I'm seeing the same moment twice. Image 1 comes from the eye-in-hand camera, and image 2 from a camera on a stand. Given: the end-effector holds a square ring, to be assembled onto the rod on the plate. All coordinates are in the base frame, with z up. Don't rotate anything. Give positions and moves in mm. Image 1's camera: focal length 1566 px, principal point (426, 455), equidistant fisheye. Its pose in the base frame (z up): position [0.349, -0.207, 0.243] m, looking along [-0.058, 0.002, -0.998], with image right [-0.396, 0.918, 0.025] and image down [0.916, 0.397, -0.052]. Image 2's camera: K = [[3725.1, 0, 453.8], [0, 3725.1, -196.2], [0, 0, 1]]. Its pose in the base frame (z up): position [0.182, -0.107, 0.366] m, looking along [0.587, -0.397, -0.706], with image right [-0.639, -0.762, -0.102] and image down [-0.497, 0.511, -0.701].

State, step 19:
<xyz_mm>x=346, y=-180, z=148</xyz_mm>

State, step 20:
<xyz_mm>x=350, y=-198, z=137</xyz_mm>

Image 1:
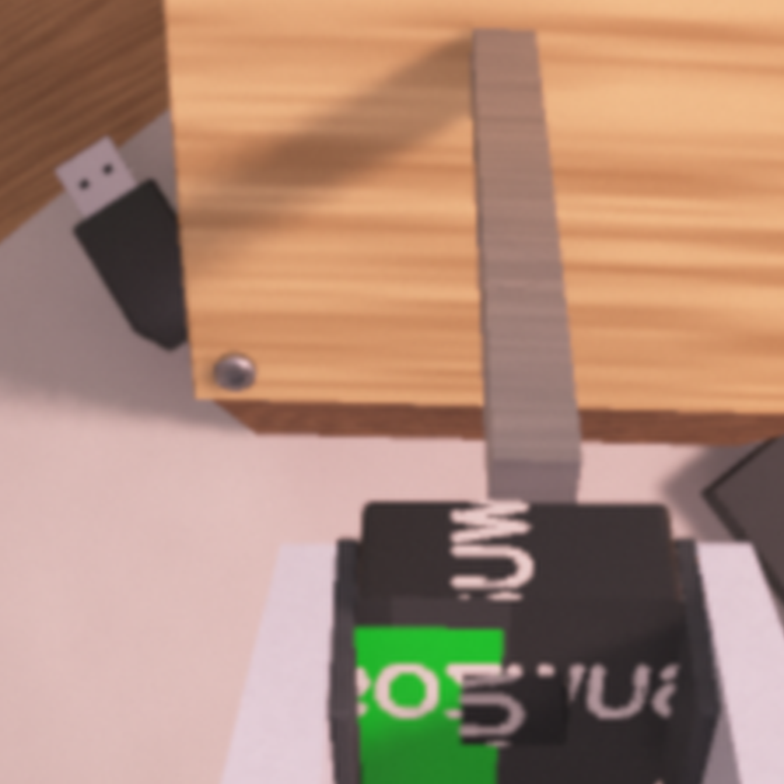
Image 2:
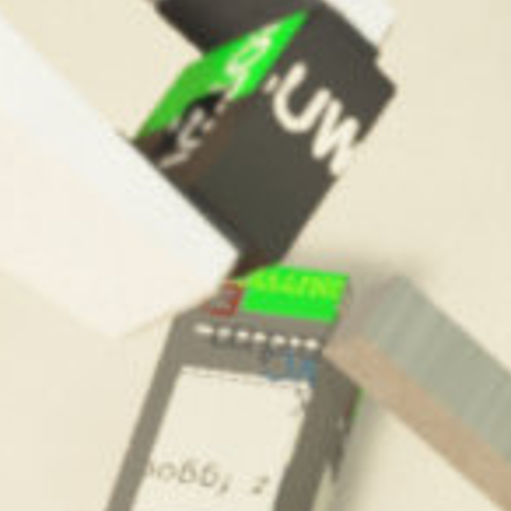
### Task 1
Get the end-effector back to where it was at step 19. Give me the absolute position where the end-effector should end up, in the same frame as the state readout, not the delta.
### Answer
x=346, y=-180, z=148

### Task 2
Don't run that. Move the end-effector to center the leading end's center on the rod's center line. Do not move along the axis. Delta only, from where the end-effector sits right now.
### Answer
x=-1, y=2, z=0
